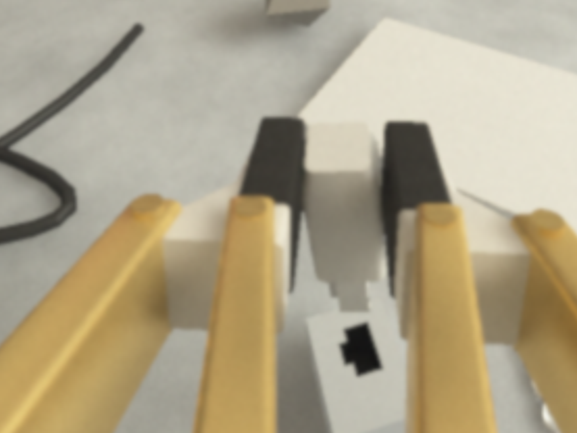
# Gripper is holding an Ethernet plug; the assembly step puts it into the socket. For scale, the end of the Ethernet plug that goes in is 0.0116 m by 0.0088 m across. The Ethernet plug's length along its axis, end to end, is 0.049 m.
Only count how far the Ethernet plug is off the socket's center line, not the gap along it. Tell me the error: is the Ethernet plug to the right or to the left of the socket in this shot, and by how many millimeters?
To the left, 1.8 millimeters
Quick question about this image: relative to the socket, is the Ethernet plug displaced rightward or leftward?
It's displaced leftward.
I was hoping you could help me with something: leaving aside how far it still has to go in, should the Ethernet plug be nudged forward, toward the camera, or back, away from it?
back
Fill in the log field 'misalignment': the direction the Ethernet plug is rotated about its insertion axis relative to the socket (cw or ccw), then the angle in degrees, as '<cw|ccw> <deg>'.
cw 17.4
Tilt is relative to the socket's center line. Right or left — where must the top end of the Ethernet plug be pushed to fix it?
It must be pushed to the right.
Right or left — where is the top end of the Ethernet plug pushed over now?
It is pushed over to the left.
